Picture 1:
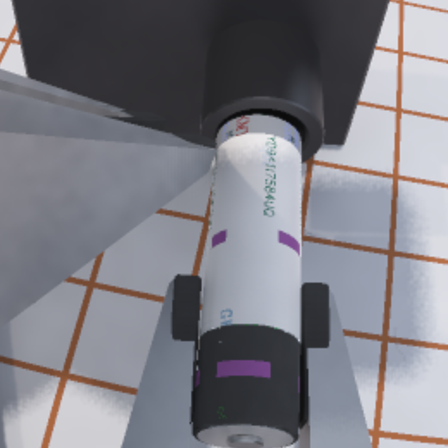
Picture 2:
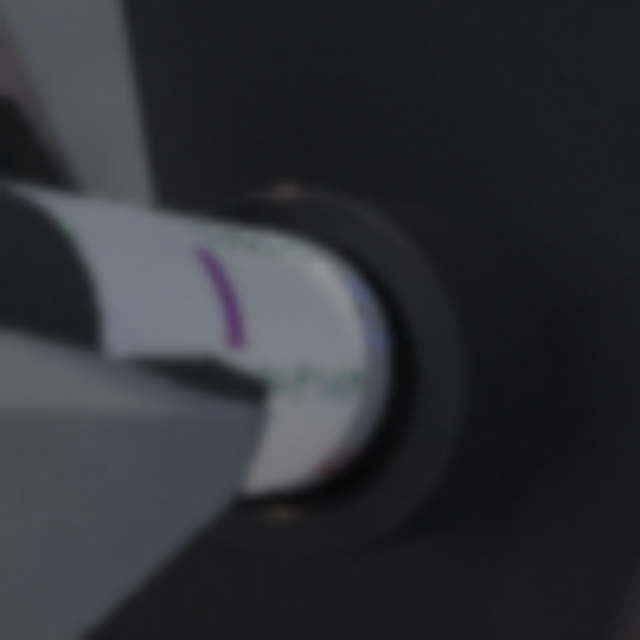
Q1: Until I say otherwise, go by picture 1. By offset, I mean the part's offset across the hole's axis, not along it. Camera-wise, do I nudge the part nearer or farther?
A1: farther
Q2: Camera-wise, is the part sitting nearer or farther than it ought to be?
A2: nearer
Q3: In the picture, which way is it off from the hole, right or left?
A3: left
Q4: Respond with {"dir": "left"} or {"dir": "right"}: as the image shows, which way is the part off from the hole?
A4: {"dir": "left"}
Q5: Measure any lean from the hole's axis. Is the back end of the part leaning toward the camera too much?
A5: Yes
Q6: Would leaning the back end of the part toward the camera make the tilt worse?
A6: Yes
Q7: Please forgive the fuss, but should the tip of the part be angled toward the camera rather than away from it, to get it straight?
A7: Yes
